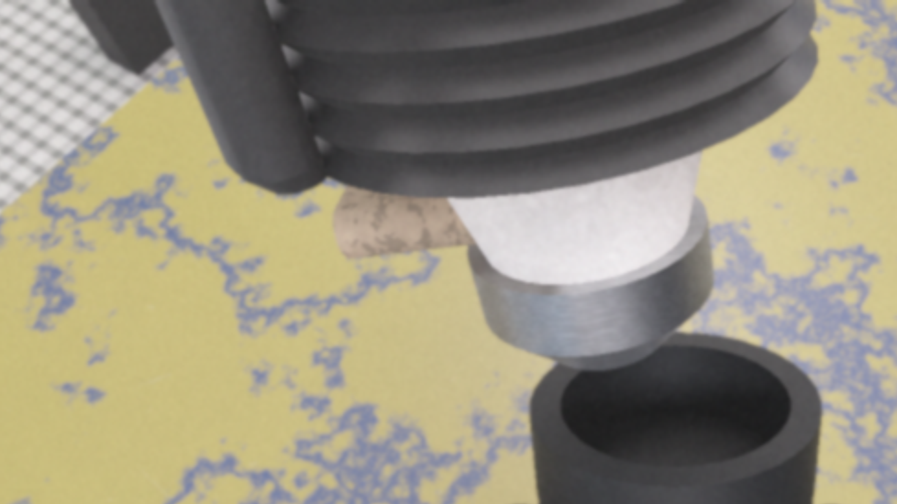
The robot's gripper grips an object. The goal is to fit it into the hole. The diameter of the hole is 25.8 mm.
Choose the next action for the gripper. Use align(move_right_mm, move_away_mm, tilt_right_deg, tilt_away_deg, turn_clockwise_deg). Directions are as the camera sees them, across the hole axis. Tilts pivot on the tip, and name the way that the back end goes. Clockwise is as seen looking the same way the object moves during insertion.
align(7.4, -3.1, 7, 5, 0)
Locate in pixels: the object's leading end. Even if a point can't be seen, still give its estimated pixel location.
(607, 336)
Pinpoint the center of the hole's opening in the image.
(675, 400)
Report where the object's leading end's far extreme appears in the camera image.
(608, 305)
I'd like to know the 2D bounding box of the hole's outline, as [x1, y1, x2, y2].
[560, 345, 791, 466]
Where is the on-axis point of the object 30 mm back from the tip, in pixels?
(553, 62)
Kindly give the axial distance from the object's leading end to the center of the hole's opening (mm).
6.6 mm
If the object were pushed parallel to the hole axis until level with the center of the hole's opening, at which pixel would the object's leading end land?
(610, 387)
